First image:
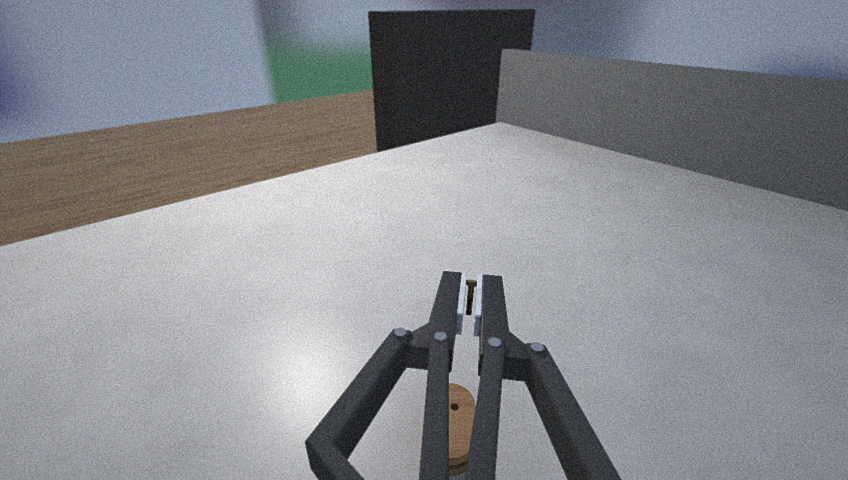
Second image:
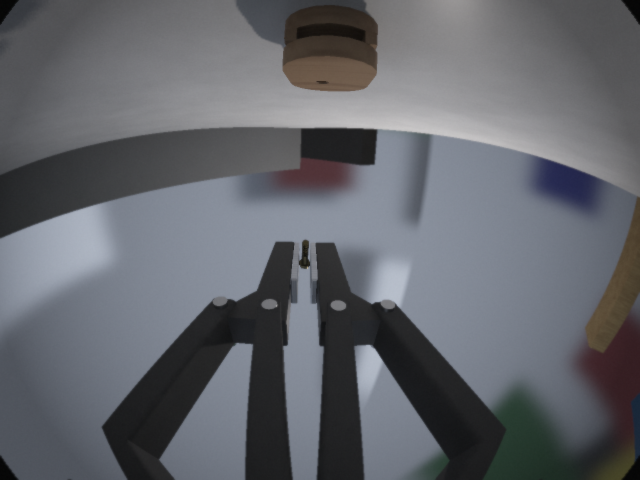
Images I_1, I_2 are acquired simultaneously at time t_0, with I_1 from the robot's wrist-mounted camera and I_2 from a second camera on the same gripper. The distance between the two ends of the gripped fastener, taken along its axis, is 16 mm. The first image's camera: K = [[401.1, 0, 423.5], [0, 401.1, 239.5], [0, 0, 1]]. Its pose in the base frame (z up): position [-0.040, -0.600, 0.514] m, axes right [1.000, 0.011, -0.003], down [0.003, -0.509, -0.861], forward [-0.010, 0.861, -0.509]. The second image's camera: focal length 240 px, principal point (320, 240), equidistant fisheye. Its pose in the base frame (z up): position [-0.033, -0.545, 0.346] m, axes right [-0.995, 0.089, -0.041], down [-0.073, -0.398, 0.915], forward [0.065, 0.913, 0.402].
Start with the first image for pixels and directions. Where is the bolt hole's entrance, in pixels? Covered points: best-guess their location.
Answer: (454, 406)

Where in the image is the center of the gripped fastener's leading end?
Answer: (468, 314)

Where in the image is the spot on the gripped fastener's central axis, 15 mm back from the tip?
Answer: (471, 283)

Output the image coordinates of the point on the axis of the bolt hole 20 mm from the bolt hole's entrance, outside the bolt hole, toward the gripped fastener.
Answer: (456, 381)

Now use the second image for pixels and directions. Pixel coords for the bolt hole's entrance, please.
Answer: (321, 82)

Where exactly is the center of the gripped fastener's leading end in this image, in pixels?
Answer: (305, 242)

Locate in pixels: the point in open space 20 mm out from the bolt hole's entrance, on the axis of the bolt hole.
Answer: (319, 135)

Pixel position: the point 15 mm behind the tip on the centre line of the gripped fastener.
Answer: (304, 263)

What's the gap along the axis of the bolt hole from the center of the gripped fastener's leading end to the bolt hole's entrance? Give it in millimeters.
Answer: 63.1 mm

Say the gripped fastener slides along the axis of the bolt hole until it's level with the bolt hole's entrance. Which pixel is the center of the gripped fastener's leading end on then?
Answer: (310, 84)

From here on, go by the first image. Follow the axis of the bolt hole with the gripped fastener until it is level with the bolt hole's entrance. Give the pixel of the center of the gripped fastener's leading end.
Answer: (462, 402)

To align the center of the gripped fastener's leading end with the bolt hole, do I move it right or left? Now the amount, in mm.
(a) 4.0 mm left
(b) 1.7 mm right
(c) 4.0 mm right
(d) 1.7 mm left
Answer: a

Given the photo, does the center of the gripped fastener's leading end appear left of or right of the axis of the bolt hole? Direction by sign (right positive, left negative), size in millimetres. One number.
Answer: 4.0

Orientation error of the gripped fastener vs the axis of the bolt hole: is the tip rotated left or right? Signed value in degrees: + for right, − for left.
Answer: -2

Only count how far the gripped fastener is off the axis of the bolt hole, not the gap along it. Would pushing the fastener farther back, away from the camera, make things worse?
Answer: Yes

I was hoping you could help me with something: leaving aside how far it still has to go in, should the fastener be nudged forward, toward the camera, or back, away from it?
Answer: forward

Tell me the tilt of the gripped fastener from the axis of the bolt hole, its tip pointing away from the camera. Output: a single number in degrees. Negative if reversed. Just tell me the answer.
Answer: -24
